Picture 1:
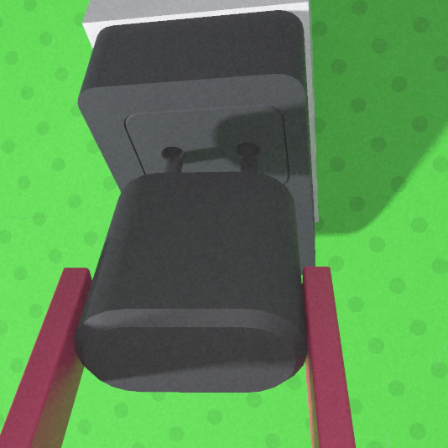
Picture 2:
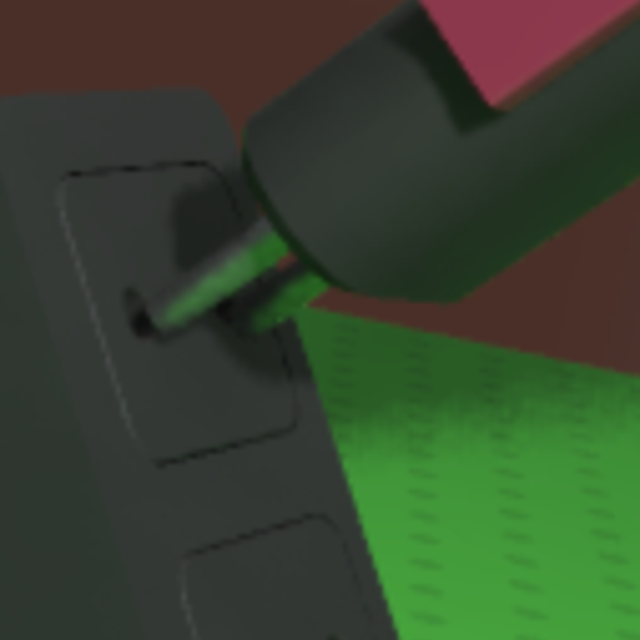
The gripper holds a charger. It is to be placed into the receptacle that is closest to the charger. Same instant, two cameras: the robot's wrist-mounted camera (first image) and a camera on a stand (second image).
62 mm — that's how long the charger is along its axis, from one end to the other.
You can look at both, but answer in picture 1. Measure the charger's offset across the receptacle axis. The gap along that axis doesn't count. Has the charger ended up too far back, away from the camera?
Yes

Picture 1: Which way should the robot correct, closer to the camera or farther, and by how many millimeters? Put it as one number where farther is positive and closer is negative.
-2 mm

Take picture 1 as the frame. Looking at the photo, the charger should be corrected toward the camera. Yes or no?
Yes

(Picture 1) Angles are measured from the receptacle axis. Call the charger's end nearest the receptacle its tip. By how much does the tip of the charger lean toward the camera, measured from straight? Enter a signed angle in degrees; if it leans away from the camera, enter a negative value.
-16°

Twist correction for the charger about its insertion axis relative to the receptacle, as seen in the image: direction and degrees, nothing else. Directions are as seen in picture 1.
counterclockwise 6°

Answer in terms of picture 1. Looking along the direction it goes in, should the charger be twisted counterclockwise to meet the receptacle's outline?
Yes.

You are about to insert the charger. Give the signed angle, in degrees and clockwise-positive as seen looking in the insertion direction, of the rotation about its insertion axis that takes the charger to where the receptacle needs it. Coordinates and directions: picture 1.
-6°
